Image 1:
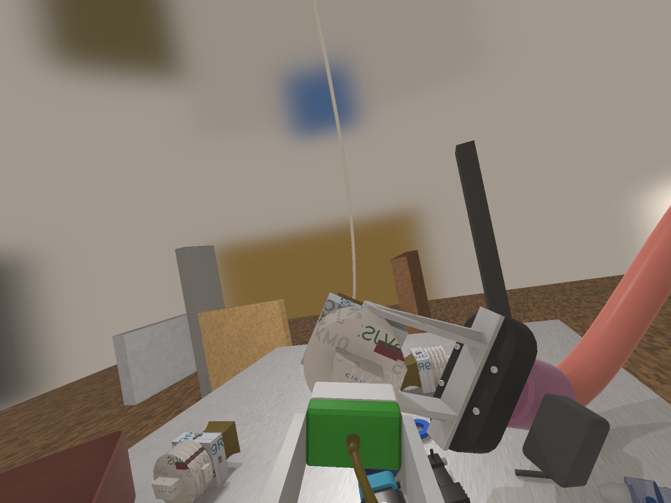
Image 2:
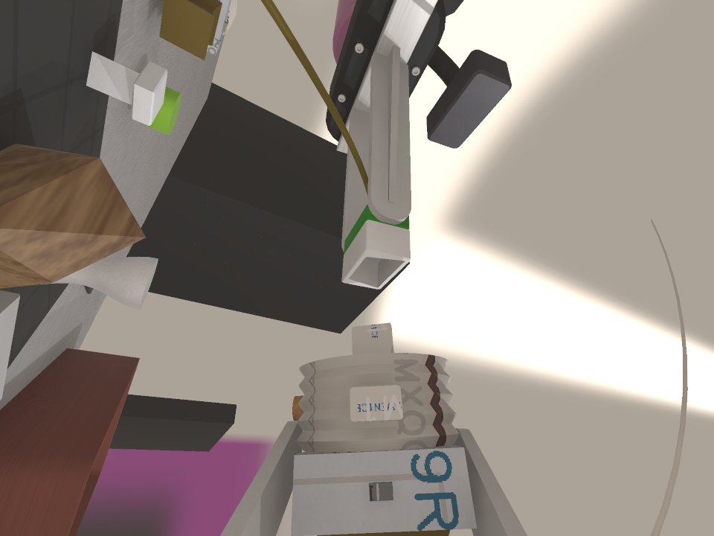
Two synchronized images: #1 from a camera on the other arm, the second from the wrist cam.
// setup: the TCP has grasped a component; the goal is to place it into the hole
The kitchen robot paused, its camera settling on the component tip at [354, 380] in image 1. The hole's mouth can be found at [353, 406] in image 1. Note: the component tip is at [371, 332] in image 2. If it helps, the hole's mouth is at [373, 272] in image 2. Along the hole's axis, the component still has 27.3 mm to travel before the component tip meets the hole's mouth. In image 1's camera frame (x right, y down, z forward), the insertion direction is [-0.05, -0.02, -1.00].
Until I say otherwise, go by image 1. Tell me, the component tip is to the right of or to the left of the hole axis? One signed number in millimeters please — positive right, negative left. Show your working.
Tip at [354, 380], hole at [353, 406]
Gap along the axis ≈ 27.3 mm
Pushed straight in, it lands at [353, 407]
Its miss has a component of 0.2 px right
Scale that way ≈ 2.37 px/mm
Offset = 0.2 / 2.37 = 0.1 mm
Final answer: 0.1

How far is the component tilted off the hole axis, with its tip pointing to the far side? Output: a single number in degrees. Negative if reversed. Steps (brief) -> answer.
Tip at [354, 380]
50 mm back along its center line: [353, 342]
If it were straight, that would be at [354, 349]
The difference has a component of 7.1 px to the near side
At about 1.5 px/mm, that's 7.1 / 1.5 = 4.7 mm
Its rear end leans asin(4.7 / 50) = 5° that way, so its tip points to the far side
Final answer: 5

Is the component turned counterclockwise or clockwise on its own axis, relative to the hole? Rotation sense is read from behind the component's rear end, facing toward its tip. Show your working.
Across its tip, its midline runs from [330, 370] to [377, 390]
Matched to the hole, that would run from [328, 379] to [379, 380]
So it's rolled about 23° counterclockwise
Final answer: counterclockwise

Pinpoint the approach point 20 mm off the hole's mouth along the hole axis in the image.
[353, 385]

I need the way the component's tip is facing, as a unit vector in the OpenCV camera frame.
[-0.04, 0.08, -1.00]

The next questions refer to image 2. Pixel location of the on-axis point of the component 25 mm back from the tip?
[375, 400]

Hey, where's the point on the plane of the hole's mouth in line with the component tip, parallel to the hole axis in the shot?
[373, 271]

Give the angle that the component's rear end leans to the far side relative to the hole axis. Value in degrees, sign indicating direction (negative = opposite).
3

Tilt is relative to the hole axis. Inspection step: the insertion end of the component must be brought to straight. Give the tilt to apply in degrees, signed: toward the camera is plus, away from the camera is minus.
-3°

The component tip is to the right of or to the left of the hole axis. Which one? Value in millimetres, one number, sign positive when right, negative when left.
-0.3
